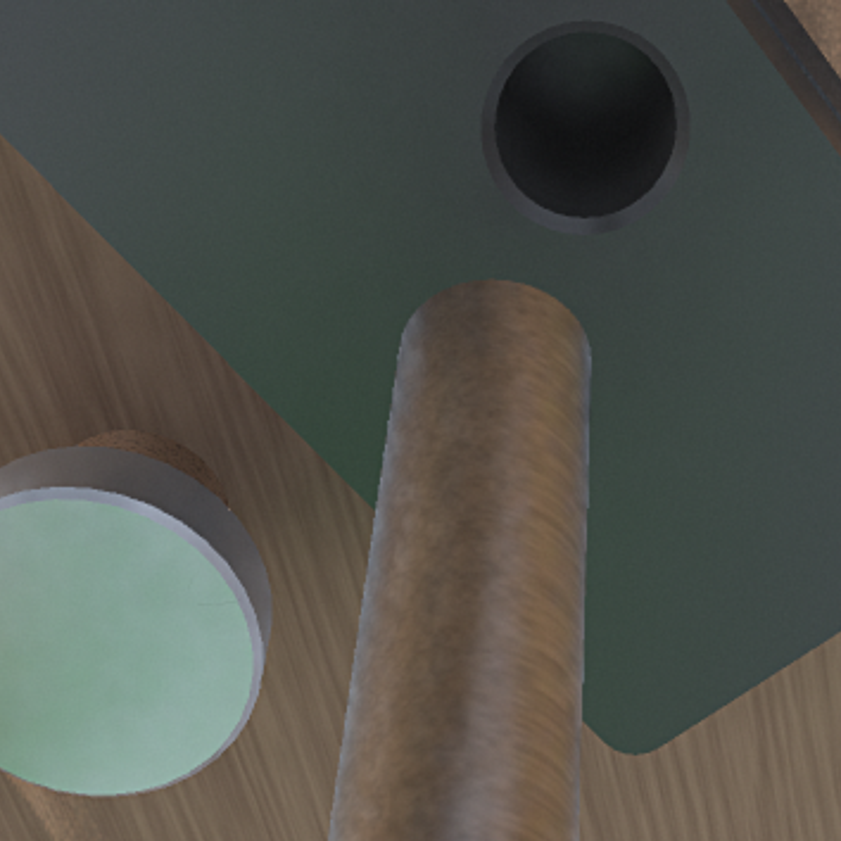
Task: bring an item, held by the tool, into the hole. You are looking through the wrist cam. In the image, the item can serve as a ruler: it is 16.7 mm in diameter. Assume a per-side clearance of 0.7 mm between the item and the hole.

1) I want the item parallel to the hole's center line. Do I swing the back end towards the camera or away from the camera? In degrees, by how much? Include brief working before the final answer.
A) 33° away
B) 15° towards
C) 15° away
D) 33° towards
If it were straight, the item would be seen about 23° from end-on
It's seen about 38° from end-on
Its back end leans 38 - 23 = 15° away from the camera, so its tip points towards the camera
Final answer: B
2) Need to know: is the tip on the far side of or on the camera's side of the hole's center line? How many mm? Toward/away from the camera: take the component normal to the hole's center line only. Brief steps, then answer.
Tip at (495, 360), hole at (585, 131)
Gap along the axis ≈ 31.6 mm
Pushed straight in, it lands at (512, 238)
Its miss has a component of 113.8 px away from the camera
Scale that way ≈ 9.97 px/mm
Offset = 113.8 / 9.97 = 11.4 mm
Final answer: 11.4 mm to the far side
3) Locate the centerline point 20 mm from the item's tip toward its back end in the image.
(481, 519)
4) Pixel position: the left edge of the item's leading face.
(399, 352)
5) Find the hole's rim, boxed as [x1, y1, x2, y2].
[494, 35, 677, 222]
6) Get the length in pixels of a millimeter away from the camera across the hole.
10.4
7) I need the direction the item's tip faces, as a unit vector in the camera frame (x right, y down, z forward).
[0.05, -0.77, 0.64]
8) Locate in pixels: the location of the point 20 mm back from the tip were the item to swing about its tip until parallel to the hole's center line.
(480, 462)
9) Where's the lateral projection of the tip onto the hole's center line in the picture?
(581, 238)
